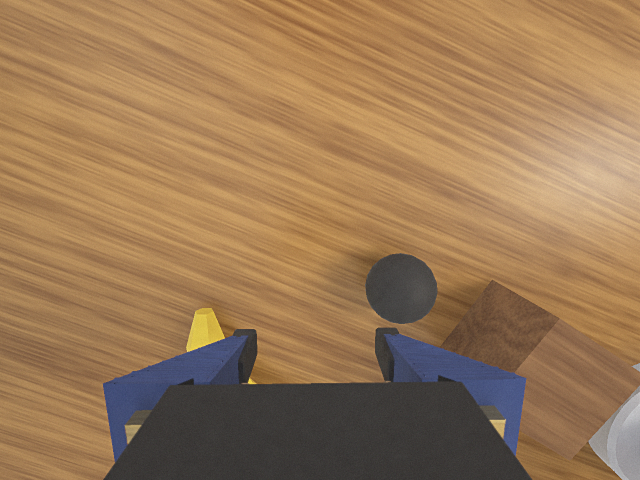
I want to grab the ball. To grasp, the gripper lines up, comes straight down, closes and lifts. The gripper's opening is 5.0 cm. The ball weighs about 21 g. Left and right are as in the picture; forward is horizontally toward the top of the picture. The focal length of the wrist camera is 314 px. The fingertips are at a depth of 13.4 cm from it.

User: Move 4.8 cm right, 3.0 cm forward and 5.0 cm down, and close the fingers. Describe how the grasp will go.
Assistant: It slips out as the fingers close.

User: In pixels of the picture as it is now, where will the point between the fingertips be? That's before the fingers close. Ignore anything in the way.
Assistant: (400, 247)

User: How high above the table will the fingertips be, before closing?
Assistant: 2.1 cm

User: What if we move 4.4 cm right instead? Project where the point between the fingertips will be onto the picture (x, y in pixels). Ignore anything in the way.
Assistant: (420, 340)

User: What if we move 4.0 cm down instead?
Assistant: (316, 304)
